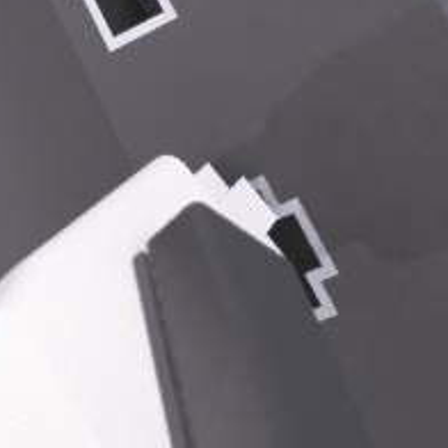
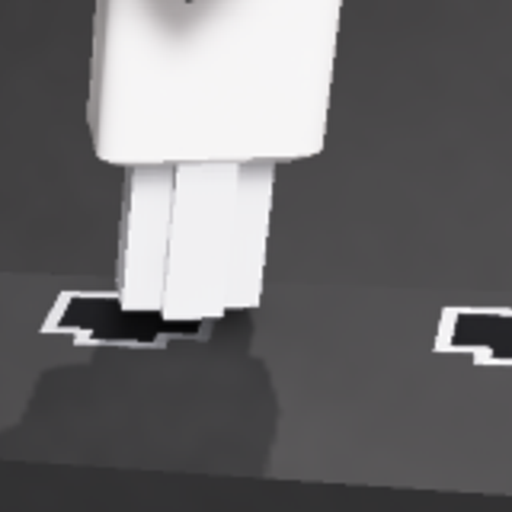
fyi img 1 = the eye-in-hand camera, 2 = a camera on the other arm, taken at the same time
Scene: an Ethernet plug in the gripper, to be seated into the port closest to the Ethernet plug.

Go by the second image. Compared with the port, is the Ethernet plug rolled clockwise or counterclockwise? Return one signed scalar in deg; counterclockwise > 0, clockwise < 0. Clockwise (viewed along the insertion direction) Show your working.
Across its tip, its midline runs from (118, 297) to (253, 294)
Matched to the port, that would run from (119, 290) to (253, 300)
So it's rolled about 15° counterclockwise
Answer: 15
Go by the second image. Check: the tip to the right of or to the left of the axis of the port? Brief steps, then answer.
Tip at (185, 295), port at (132, 315)
Gap along the axis ≈ 1.5 mm
Pushed straight in, it lands at (184, 310)
Its miss has a component of 51.9 px right
Scale that way ≈ 11.6 px/mm
Offset = 51.9 / 11.6 = 4.5 mm
Answer: Right
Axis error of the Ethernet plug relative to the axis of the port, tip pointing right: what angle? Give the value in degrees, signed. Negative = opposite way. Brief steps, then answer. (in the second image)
Tip at (185, 295)
20 mm back along its center line: (206, 82)
If it were straight, that would be at (197, 81)
The difference has a component of 9.0 px right
At about 12.28 px/mm, that's 9.0 / 12.28 = 0.7 mm
Its rear end leans asin(0.7 / 20) = 2° that way, so its tip points left
Answer: -2
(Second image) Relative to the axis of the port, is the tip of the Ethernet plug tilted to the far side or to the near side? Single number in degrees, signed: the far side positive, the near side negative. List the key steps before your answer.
If it were straight, the Ethernet plug would be seen about 67° from end-on
It's seen about 67° from end-on
Its rear end leans 67 - 67 = 0°
Answer: 0
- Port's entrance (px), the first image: (261, 258)
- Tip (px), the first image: (225, 228)
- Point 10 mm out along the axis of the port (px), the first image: (242, 293)
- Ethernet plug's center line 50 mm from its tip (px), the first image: (54, 428)
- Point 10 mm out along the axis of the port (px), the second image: (137, 212)
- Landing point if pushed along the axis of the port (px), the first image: (228, 223)
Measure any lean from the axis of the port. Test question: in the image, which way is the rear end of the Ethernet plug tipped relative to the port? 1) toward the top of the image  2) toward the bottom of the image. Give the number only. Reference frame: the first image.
1
